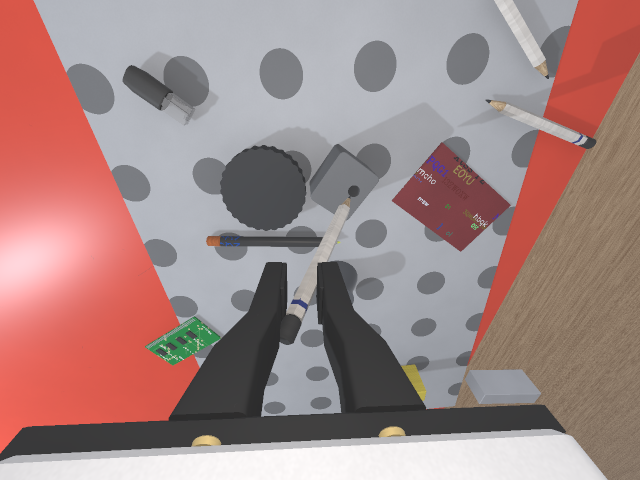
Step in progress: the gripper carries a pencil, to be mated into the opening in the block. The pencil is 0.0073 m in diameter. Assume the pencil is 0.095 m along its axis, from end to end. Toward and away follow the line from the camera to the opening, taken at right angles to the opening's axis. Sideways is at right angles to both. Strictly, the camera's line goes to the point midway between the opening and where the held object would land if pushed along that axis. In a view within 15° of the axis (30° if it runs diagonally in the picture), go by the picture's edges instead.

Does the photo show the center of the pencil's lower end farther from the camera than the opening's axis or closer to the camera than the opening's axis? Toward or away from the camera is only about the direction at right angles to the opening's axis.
Closer
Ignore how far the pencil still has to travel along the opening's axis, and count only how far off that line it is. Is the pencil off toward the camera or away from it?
toward
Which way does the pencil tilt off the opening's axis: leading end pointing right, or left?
Right
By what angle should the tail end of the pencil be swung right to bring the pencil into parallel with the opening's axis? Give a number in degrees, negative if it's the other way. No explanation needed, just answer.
28
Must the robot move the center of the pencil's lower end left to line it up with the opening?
No
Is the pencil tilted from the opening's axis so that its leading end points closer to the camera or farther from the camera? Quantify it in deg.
Closer, 3°
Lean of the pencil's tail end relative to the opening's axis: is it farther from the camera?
Yes
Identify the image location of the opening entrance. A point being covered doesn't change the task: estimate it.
(353, 191)
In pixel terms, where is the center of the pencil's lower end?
(350, 196)
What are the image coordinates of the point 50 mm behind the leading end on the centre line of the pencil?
(323, 254)
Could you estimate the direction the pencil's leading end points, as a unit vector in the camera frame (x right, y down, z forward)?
[0.33, -0.66, 0.67]
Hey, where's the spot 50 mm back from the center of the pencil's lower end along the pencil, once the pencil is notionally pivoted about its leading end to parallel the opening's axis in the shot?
(368, 233)
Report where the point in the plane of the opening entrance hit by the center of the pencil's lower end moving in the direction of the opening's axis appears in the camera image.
(347, 190)
